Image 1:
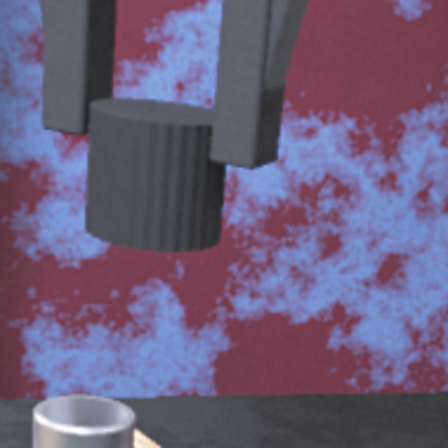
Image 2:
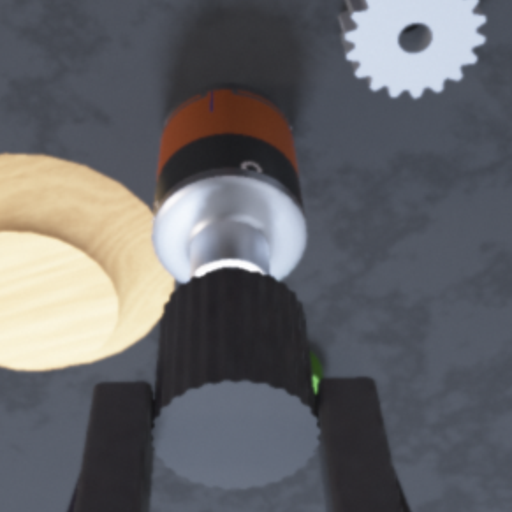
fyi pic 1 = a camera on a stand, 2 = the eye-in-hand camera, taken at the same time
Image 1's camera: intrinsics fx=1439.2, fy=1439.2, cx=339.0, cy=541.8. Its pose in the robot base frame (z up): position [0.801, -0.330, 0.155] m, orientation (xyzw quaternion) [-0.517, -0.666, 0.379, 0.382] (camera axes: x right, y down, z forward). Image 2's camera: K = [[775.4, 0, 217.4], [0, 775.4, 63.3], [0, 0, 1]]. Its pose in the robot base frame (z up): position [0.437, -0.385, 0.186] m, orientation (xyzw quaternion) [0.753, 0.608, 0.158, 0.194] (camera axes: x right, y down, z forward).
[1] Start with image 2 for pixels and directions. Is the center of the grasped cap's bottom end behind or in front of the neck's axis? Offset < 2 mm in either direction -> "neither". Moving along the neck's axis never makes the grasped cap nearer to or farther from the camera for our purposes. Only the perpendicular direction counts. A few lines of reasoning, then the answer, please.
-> Image 2: leading end at (232,321), neck at (230,290)
Image 1: leading end at (153,234), neck at (85,412)
Let g be the gap along the axis, d the offset away from image 2's camera, and s the offset to the right in image 2
s ≈ 0.3 mm
In image 2 it looks 5.2 mm out along the axis: 0.71 g + 0.7 d = 5.2
In image 1 it looks 34.0 mm out along the axis: 0.94 g - 0.31 d - 0.17 s = 34.0
Solving: g = 29.0 mm, d = -22.0 mm
Final answer: in front
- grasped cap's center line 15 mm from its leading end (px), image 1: (158,153)
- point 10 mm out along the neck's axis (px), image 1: (87,360)
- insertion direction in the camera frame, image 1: [-0.12, 0.90, 0.42]
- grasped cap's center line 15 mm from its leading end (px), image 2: (234,394)
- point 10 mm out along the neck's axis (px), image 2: (231,325)
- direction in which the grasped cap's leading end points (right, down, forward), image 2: [0.00, -0.48, 0.87]
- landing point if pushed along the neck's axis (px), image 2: (230,213)
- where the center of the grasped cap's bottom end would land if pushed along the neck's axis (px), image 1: (143,381)
